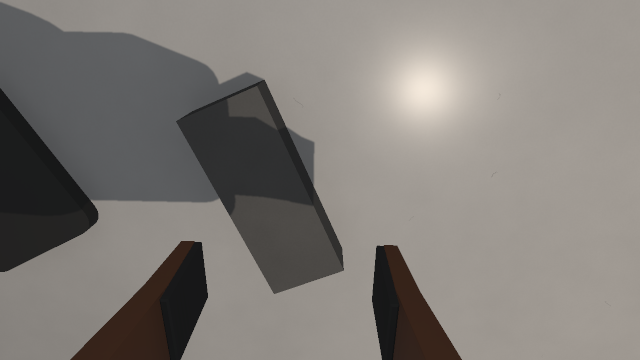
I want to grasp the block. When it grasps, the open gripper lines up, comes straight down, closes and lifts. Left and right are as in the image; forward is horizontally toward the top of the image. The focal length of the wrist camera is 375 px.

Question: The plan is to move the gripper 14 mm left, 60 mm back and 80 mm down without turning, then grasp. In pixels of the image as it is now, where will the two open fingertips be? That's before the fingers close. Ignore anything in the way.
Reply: (234, 273) and (328, 275)

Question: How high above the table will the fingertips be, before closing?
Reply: 3 mm

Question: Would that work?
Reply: No.
